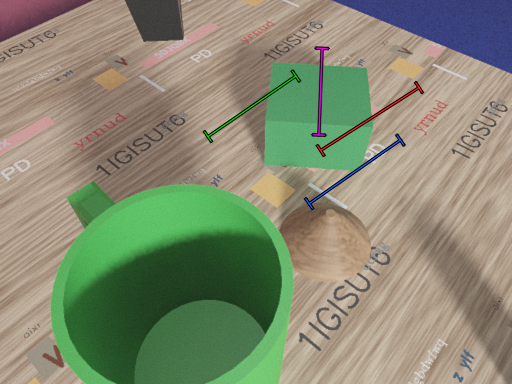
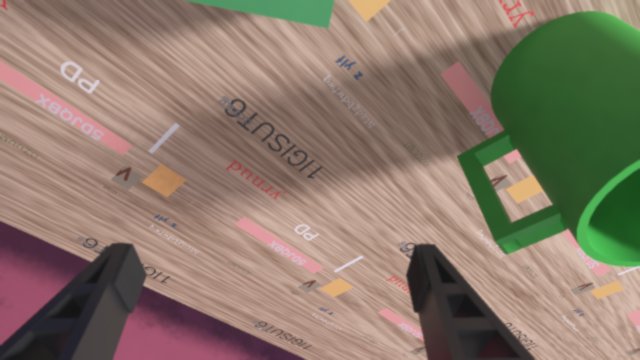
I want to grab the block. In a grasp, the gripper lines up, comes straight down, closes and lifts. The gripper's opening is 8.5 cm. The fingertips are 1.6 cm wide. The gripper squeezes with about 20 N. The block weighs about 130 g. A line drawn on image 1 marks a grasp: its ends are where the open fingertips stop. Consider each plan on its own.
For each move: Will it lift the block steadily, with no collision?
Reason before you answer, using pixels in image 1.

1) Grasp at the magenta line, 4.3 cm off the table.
Open fingertips: [318, 134] and [322, 48]
Way in: clear.
Between the pads: nothing. They close 0.4 cm short of it.
Answer: No

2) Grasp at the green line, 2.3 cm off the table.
Open fingertips: [207, 136] and [295, 76]
Way in: clear.
The fingers overlap it by 1.6 cm from their tips.
They meet a corner or a slope.
That's too steep for friction to hold.
Answer: No
